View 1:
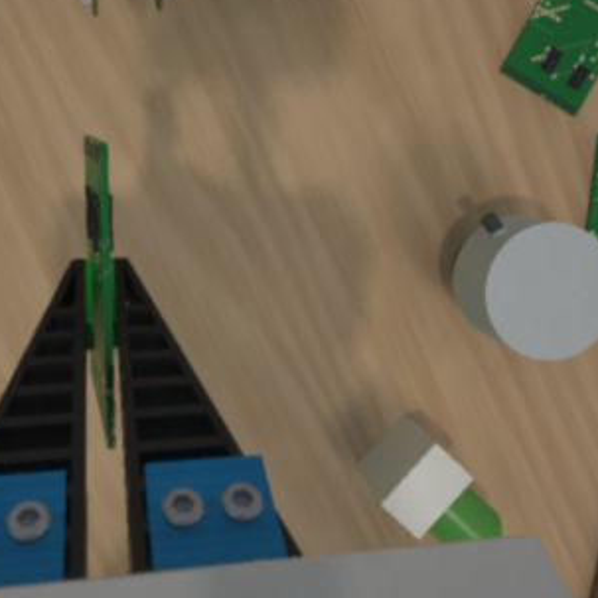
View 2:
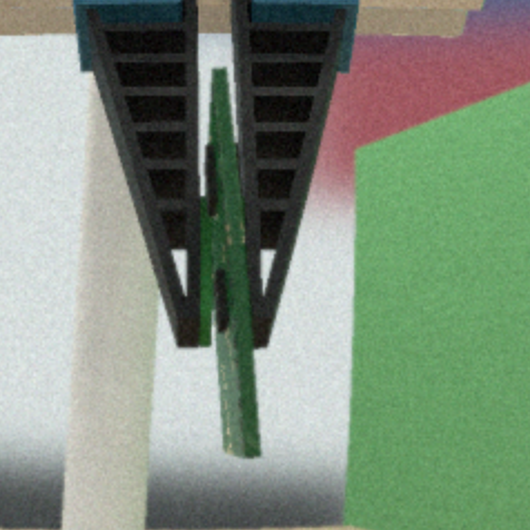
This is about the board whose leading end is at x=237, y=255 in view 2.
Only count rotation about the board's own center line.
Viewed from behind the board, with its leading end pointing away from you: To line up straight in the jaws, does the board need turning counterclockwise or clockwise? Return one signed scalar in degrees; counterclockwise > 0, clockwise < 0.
+5
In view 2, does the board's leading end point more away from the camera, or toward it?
Toward
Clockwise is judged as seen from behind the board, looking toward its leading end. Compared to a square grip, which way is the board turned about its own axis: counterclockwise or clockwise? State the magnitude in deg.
5 degrees clockwise
